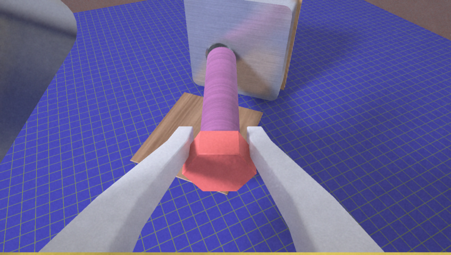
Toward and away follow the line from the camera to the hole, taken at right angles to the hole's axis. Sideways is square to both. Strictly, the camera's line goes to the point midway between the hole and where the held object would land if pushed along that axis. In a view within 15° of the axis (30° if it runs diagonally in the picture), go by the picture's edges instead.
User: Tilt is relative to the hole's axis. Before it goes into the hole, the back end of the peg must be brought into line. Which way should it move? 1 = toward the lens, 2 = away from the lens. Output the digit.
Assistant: 2

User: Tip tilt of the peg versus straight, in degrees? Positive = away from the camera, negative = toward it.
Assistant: +10.7°

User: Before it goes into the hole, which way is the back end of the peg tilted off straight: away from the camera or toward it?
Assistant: The back end is tilted 10.7° toward the camera.

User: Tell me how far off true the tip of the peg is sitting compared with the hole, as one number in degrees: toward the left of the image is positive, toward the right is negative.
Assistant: 16.1°

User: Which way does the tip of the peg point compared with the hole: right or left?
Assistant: Left

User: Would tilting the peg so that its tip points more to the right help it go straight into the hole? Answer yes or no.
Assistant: yes

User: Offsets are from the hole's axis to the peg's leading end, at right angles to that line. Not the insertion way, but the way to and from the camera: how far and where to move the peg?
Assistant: 4 mm farther from the camera

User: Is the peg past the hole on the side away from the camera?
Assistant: No

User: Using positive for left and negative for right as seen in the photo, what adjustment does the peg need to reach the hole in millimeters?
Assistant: +1 mm

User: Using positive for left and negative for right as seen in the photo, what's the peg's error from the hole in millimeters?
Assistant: -1 mm
